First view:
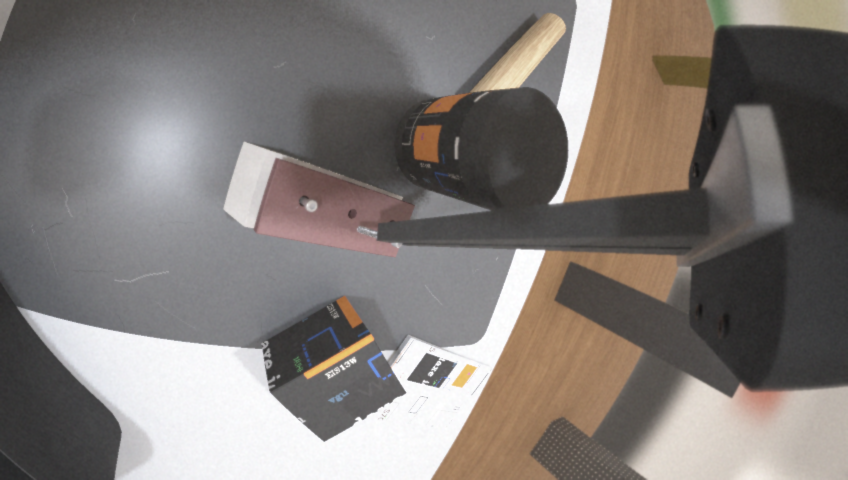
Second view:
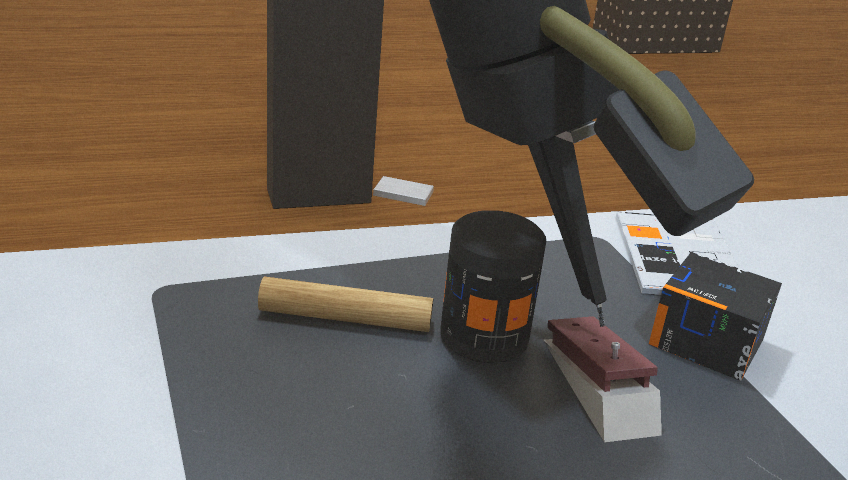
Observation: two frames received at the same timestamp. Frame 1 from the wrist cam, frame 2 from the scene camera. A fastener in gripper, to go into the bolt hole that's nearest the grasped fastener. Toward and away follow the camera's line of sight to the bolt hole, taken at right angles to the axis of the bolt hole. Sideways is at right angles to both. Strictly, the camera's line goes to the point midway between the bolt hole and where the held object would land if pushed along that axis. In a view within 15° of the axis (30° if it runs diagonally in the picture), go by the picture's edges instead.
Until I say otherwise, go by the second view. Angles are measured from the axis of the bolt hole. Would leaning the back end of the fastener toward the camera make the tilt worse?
No
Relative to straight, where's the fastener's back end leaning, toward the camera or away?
It's leaning away from the camera.
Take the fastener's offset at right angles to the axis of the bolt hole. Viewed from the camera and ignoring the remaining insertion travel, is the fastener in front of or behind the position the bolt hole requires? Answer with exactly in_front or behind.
behind
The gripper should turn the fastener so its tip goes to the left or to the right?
So the tip goes to the left.
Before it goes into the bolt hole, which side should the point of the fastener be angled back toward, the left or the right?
It should be angled back toward the left.
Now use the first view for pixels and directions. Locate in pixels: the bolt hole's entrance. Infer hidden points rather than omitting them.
[352, 213]
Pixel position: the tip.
[359, 229]
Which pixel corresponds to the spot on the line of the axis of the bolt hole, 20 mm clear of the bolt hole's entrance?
[378, 227]
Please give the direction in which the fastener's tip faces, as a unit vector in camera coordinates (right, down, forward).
[-0.86, -0.27, 0.43]
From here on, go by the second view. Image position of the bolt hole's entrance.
[594, 340]
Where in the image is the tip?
[602, 326]
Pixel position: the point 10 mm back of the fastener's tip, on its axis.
[599, 308]
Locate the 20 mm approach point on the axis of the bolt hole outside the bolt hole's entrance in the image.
[596, 306]
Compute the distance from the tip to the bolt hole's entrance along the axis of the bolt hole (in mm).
7.8 mm
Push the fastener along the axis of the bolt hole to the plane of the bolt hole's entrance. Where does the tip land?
[601, 339]
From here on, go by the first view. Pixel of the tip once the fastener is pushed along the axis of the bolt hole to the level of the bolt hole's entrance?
[350, 223]
